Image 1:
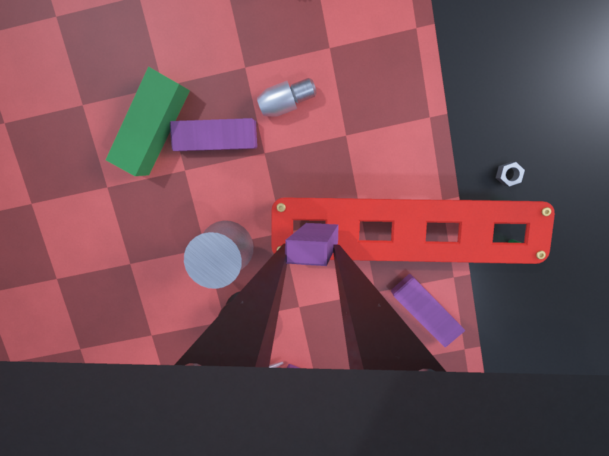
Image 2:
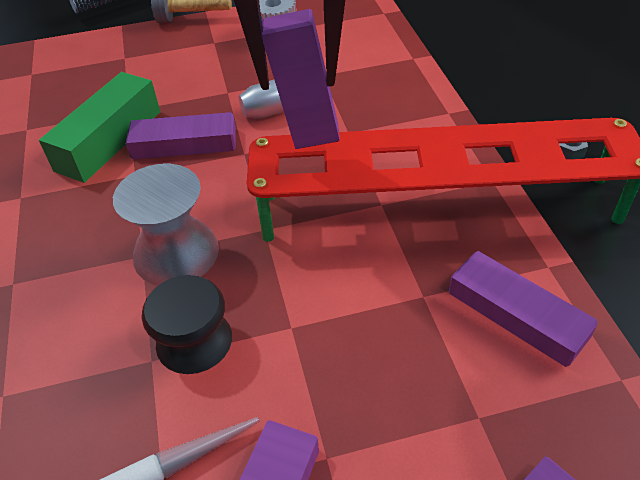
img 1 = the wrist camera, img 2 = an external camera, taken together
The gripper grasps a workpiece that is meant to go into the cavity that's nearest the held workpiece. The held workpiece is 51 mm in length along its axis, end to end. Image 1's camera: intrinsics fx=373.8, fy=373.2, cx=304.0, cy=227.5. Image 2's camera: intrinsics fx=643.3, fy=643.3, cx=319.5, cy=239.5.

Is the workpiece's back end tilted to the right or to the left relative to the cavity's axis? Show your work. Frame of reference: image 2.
Tip at (317, 138)
50 mm back along its center line: (286, 22)
If it were straight, that would be at (310, 20)
The difference has a component of 23.7 px to the left
At about 3.01 px/mm, that's 23.7 / 3.01 = 7.9 mm
Its back end leans asin(7.9 / 50) = 9° that way, so its tip points to the right
Final answer: left

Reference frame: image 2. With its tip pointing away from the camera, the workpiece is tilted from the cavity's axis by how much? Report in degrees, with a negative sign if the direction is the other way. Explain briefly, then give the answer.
If it were straight, the workpiece would be seen about 51° from end-on
It's seen about 52° from end-on
Its back end leans 52 - 51 = 1° further from the camera, so its tip points nearer to the camera
Final answer: -1

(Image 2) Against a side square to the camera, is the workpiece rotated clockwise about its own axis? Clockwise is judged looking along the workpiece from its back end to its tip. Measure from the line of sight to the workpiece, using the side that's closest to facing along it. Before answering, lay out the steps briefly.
Across its tip, its midline runs from (298, 142) to (337, 135)
Square to the camera, that would run from (298, 143) to (336, 133)
So it's rolled about 8° clockwise
Final answer: yes

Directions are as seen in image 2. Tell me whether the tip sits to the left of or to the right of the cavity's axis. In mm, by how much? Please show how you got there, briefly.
Tip at (317, 138), cavity at (301, 162)
Gap along the axis ≈ 10.9 mm
Pushed straight in, it lands at (318, 160)
Its miss has a component of 17.7 px to the right
Scale that way ≈ 2.49 px/mm
Offset = 17.7 / 2.49 = 7.1 mm
Final answer: right, 7.1 mm
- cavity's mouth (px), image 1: (309, 230)
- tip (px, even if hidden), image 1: (322, 232)
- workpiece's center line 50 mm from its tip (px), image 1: (305, 253)
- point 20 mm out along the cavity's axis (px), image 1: (308, 237)
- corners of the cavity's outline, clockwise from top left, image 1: (293, 220), (325, 220), (325, 240), (292, 239)
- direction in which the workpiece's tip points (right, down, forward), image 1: [0.18, -0.16, 0.97]
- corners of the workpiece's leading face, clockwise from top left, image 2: (298, 135), (336, 128), (337, 141), (298, 148)
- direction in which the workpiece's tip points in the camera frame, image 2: [0.20, 0.66, 0.72]
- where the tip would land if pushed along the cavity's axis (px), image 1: (321, 229)
